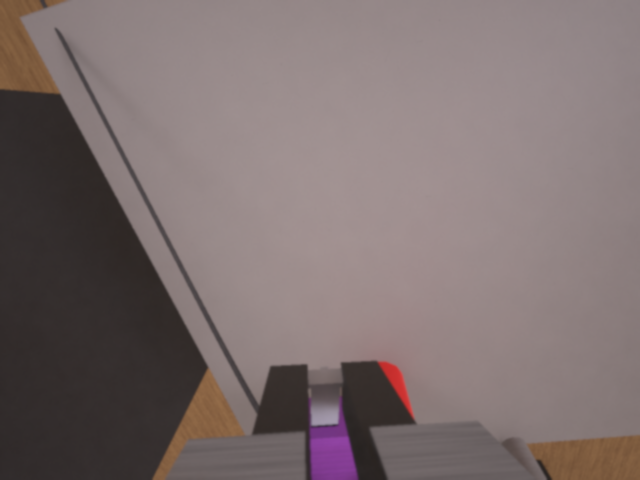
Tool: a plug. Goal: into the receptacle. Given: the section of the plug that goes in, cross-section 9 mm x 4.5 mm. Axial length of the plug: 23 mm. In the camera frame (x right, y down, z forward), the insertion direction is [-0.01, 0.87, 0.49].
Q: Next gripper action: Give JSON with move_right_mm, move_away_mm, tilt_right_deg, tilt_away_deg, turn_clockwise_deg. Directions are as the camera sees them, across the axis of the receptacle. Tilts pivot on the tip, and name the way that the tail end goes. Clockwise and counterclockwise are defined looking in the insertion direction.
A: {"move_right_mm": 0.0, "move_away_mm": 0.1, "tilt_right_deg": 0, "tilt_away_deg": 0, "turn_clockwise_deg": 0}

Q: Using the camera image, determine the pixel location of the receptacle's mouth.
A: (324, 419)

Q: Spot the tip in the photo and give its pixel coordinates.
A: (324, 418)

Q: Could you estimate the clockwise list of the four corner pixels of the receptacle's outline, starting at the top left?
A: (310, 413), (336, 411), (338, 426), (310, 427)

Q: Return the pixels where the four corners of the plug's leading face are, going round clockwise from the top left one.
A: (311, 412), (336, 411), (337, 424), (311, 426)

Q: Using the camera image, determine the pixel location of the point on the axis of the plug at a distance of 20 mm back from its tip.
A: (325, 382)

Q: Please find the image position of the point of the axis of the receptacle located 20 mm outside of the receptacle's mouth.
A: (325, 383)

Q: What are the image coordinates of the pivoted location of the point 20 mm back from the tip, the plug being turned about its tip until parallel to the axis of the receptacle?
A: (325, 382)

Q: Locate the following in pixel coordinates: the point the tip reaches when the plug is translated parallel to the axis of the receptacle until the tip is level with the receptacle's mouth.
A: (324, 419)

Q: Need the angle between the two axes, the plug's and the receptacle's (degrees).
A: 0°
